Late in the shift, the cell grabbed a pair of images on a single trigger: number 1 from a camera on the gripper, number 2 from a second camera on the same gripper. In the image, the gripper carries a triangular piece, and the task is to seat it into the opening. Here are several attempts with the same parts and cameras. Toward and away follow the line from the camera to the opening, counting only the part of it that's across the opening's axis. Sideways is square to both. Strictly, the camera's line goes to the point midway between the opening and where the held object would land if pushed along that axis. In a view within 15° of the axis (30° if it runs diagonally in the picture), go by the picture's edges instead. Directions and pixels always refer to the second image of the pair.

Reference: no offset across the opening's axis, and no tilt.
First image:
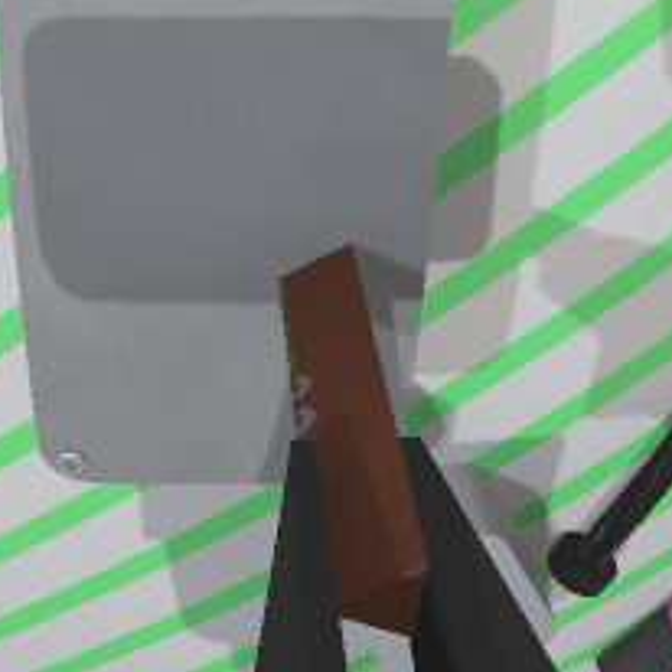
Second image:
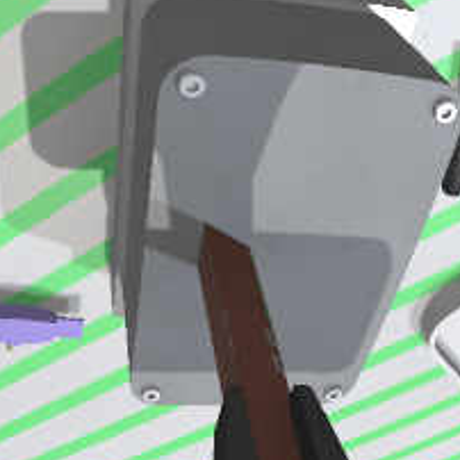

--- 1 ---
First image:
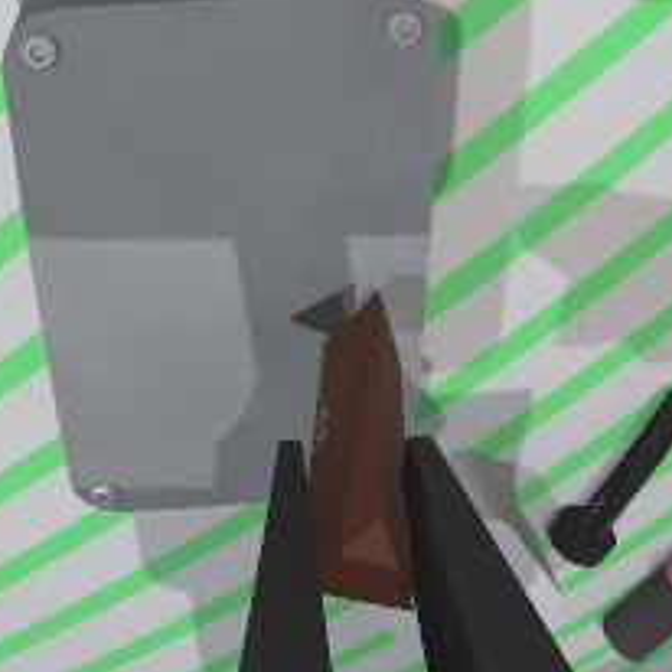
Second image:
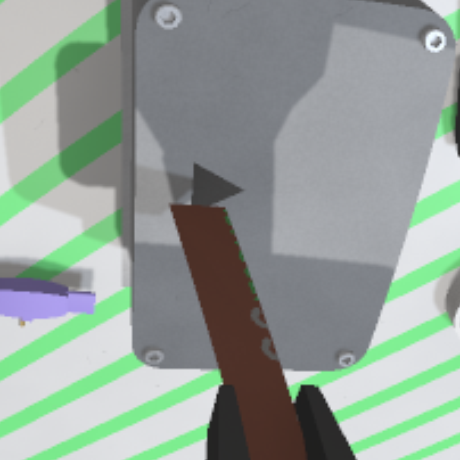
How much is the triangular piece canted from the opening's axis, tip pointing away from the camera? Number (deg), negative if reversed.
-17.0
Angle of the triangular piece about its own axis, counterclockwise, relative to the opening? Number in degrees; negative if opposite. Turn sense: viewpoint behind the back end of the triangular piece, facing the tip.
16.2
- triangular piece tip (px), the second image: [191, 216]
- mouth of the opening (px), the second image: [209, 189]
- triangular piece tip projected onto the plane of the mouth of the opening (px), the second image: [188, 196]

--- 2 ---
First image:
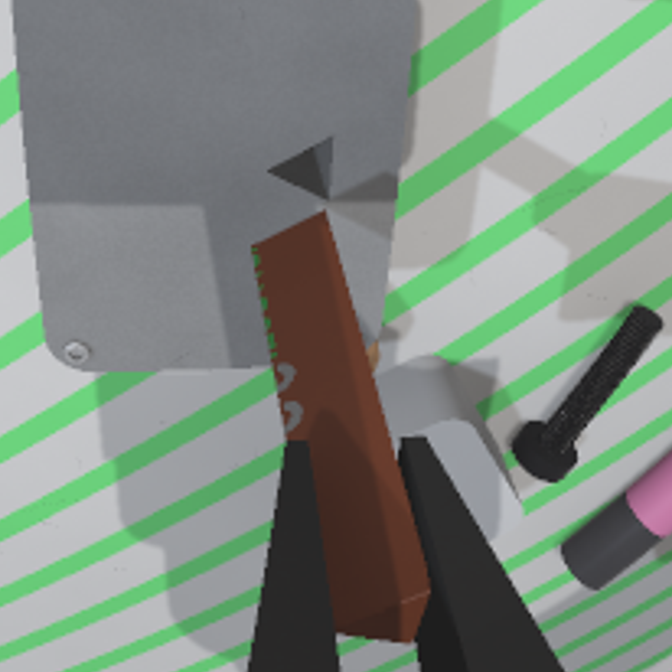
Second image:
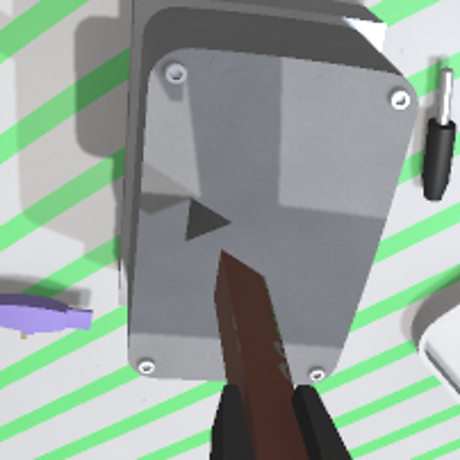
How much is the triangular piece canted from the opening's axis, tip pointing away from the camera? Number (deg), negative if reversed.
5.2
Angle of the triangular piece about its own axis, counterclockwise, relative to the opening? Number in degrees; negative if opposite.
0.0
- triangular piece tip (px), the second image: [233, 273]
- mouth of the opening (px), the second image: [202, 220]
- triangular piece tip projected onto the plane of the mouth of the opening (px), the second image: [222, 222]

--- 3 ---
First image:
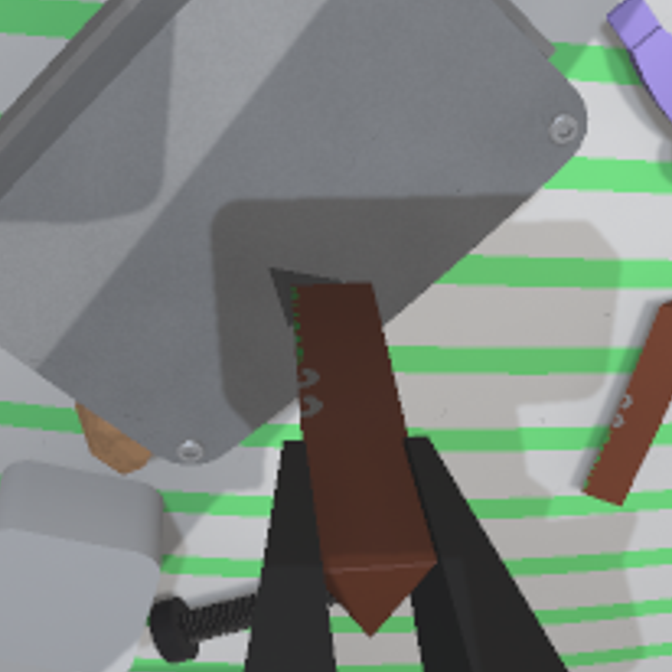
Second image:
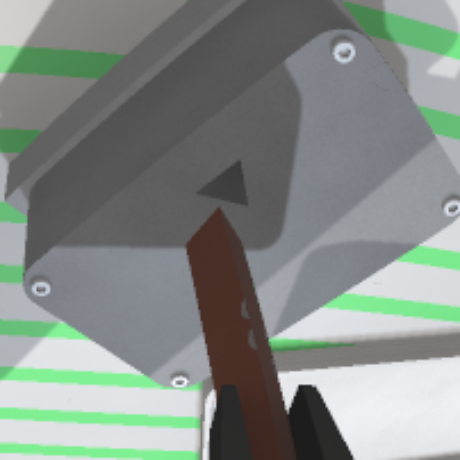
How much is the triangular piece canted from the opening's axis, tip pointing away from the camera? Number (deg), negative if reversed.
-6.5
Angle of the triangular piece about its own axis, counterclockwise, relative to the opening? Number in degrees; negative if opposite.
16.2
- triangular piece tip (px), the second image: [215, 230]
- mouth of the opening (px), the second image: [227, 186]
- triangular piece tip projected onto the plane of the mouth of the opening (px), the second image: [207, 202]

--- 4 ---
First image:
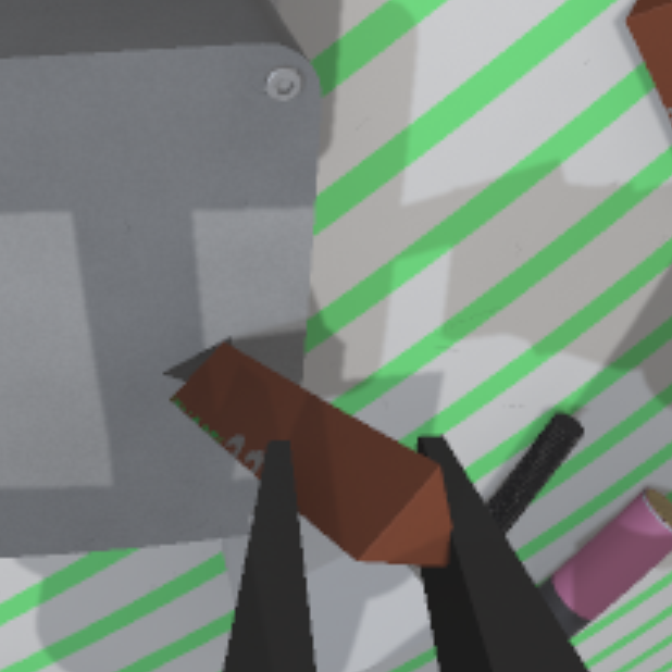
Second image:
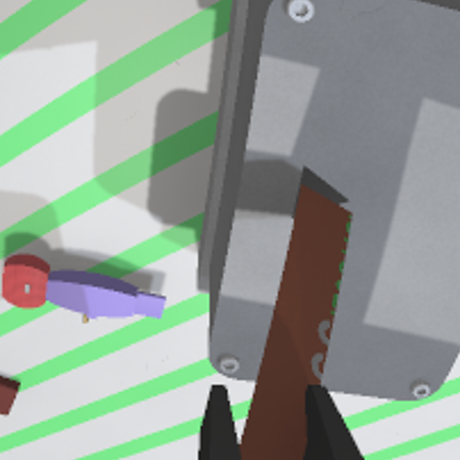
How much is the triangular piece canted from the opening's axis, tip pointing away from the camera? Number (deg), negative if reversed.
-20.2
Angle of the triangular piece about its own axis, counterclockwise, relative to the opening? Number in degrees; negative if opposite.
8.0
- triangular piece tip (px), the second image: [317, 205]
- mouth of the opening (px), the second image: [315, 195]
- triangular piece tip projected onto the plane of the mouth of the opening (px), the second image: [315, 195]
